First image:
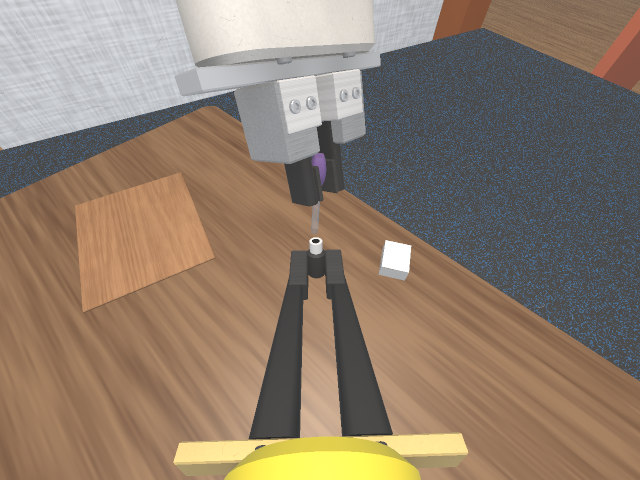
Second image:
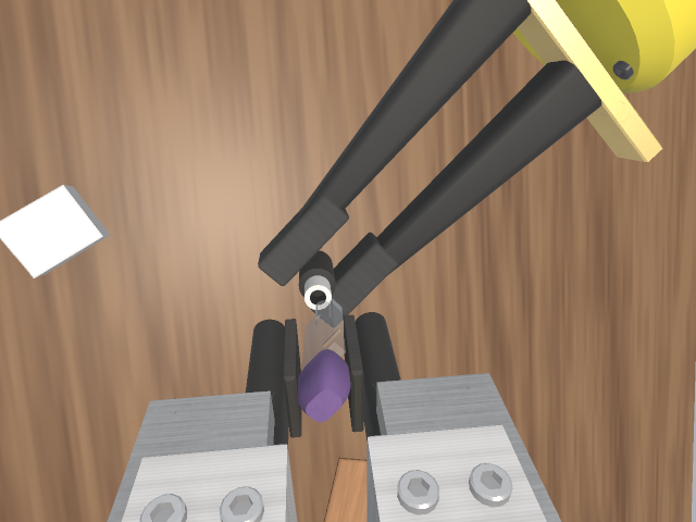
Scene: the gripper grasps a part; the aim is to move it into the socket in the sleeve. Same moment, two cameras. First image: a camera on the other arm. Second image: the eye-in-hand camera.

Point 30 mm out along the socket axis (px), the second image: (321, 362)
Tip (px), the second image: (323, 307)
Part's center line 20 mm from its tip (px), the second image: (323, 344)
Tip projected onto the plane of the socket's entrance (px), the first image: (314, 242)
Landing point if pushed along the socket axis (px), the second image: (322, 296)

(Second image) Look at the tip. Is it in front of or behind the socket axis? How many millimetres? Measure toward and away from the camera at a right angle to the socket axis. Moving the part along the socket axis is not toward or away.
In front, 0.2 mm
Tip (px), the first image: (314, 232)
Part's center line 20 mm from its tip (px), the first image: (316, 198)

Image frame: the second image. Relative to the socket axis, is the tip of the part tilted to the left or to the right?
Right

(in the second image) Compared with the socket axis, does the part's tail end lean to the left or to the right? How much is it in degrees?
Left, 2°
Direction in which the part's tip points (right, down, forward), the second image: [-0.06, -0.28, 0.96]
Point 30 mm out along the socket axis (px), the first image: (314, 190)

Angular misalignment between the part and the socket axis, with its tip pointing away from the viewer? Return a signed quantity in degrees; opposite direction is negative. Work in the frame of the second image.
4

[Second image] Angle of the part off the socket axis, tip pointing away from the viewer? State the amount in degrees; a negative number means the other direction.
4
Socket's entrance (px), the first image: (315, 241)
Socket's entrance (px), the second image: (318, 297)
